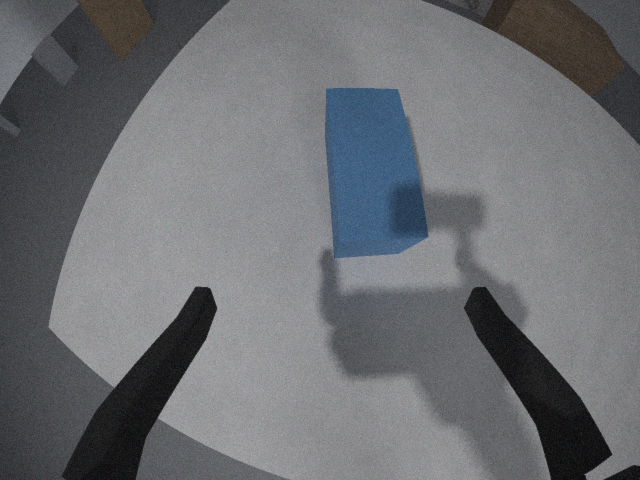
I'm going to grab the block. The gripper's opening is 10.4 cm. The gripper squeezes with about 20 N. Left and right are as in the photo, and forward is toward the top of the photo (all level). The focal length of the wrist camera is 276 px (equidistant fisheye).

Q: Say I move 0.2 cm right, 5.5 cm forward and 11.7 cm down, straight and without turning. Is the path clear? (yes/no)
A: no

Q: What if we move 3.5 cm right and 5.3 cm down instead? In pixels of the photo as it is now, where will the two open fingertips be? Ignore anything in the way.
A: (308, 299) and (473, 295)

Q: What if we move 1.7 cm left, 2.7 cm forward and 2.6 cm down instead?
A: (205, 245) and (409, 247)

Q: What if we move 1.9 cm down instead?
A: (229, 298) and (449, 298)

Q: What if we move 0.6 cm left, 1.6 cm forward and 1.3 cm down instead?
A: (214, 264) and (441, 266)

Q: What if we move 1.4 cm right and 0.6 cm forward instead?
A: (248, 286) and (493, 283)

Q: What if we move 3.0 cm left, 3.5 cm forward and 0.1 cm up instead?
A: (159, 215) and (400, 215)

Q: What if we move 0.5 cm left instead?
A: (203, 298) and (458, 299)

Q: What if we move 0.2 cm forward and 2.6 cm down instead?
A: (234, 294) and (442, 295)
